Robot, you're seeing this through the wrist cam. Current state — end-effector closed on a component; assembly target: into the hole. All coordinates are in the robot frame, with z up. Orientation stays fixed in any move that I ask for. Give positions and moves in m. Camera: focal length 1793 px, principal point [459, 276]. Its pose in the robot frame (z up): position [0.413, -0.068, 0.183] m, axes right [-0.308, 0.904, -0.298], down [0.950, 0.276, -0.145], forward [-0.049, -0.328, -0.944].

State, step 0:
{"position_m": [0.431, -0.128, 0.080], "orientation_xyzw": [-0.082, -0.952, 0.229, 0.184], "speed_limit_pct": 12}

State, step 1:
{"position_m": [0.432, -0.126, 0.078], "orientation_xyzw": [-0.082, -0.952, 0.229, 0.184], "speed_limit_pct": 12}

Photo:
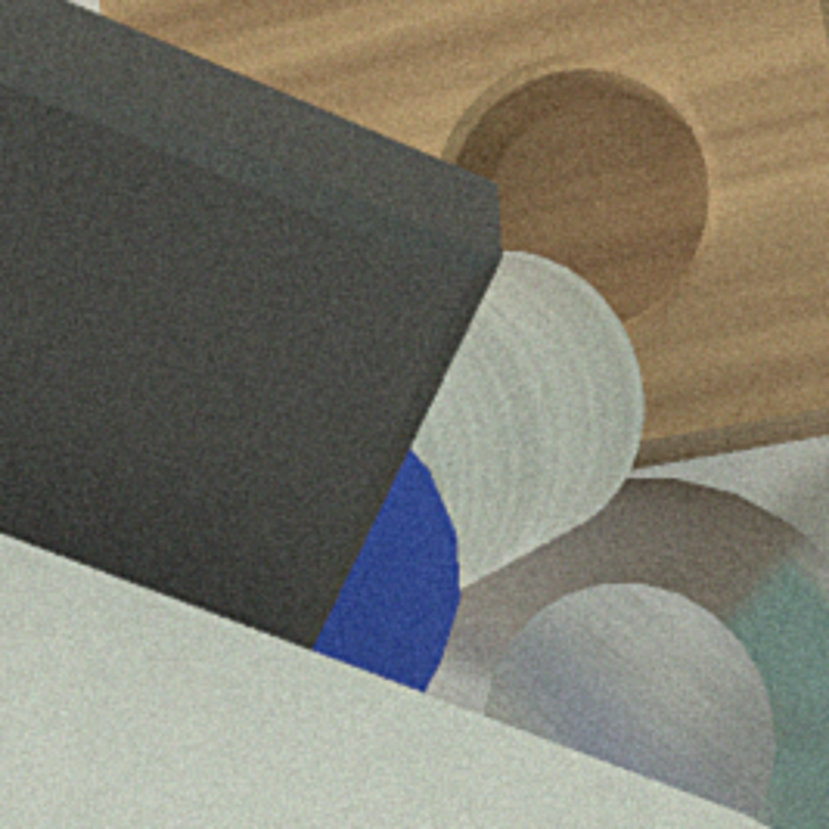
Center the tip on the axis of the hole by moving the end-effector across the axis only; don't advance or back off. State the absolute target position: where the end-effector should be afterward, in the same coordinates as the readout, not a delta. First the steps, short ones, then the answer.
Now at [0.432, -0.126, 0.078]
Move by [-0.021, -0.004, 0.000]
x: 0.432 - 0.021 = 0.411
y: -0.126 - 0.004 = -0.130
z: 0.078 + 0.000 = 0.078
Answer: [0.411, -0.130, 0.078]
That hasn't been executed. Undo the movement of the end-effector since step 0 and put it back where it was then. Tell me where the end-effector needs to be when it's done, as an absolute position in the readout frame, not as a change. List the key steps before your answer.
Now at [0.432, -0.126, 0.078]
Move by [-0.001, -0.002, 0.002]
x: 0.432 - 0.001 = 0.431
y: -0.126 - 0.002 = -0.128
z: 0.078 + 0.002 = 0.080
Answer: [0.431, -0.128, 0.080]
